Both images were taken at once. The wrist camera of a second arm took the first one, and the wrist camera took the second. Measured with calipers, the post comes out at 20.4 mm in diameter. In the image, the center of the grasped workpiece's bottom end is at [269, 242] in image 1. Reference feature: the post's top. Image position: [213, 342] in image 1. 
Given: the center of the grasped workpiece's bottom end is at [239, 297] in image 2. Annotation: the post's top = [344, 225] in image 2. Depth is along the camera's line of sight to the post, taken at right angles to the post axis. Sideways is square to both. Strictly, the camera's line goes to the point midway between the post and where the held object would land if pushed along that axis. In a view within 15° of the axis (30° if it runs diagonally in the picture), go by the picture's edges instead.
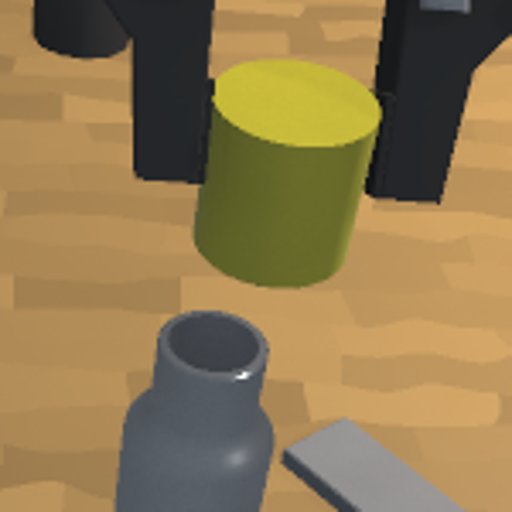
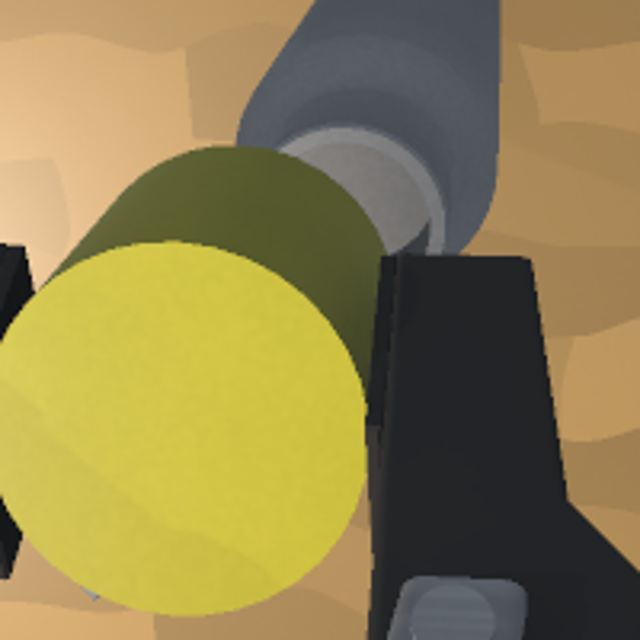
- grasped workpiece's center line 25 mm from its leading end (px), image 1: [295, 107]
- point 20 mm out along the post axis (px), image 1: [228, 250]
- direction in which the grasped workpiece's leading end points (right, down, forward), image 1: [-0.08, 0.69, 0.72]
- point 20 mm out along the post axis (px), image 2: [320, 300]
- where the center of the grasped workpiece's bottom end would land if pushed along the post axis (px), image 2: [278, 211]
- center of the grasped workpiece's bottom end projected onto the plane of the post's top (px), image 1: [249, 349]
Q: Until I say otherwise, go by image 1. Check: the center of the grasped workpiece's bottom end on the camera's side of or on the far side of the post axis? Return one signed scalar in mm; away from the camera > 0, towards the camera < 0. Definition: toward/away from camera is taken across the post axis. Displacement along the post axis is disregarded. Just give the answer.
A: -0.3
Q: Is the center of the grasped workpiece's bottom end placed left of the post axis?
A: no
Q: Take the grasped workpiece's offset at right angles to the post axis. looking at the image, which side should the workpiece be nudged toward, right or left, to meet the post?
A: left
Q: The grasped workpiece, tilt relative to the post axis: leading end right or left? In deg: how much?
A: 0.0°
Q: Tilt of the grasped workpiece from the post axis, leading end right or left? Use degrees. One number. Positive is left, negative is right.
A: 0.0
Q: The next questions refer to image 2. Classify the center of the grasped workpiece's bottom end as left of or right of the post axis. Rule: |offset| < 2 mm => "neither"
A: left
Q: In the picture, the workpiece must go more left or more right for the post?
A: More right
